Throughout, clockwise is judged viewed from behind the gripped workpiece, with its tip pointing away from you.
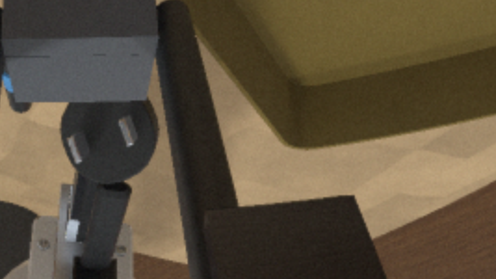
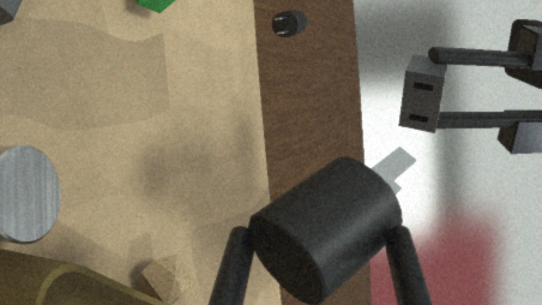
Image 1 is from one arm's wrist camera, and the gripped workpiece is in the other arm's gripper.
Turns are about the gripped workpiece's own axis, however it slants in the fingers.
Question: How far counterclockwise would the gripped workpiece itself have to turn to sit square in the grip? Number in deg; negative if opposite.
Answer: 15.2

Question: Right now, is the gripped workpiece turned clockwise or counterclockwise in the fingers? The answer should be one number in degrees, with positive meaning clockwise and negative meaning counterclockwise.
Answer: 15.2
